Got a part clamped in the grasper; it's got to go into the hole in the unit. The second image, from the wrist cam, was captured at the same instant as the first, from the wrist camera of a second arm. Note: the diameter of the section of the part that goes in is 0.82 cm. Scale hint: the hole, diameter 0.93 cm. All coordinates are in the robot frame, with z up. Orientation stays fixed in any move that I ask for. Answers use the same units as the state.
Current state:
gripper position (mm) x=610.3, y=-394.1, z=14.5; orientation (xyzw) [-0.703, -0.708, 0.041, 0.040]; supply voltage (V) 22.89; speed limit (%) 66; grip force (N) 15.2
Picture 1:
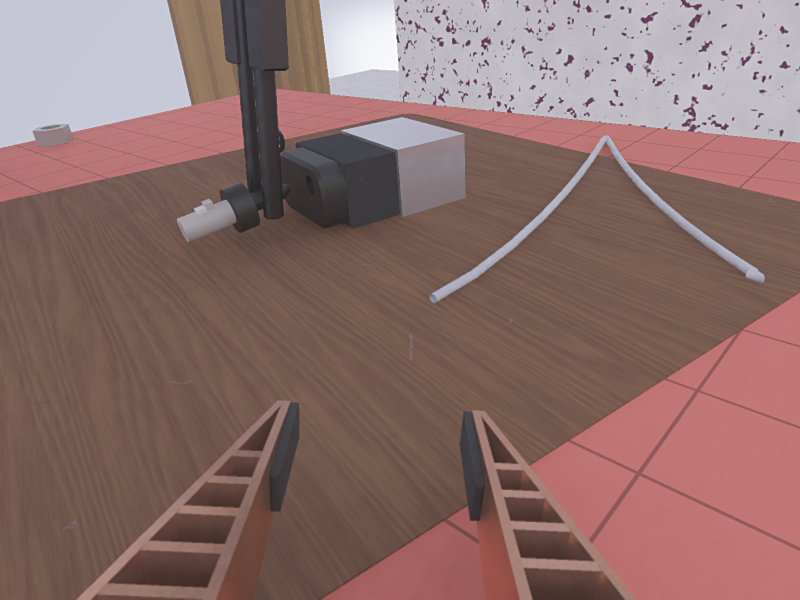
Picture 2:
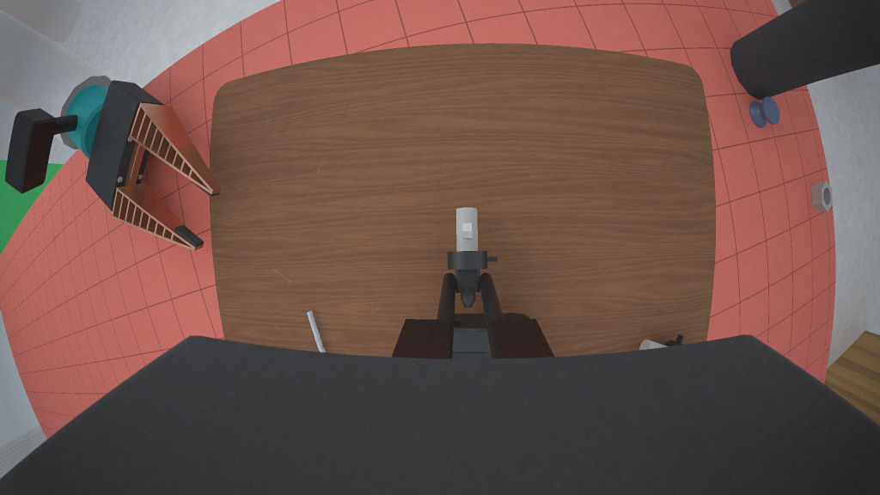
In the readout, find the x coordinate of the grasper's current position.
610.3
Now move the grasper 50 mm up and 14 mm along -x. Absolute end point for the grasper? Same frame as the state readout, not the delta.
x=596.3, y=-394.1, z=64.5
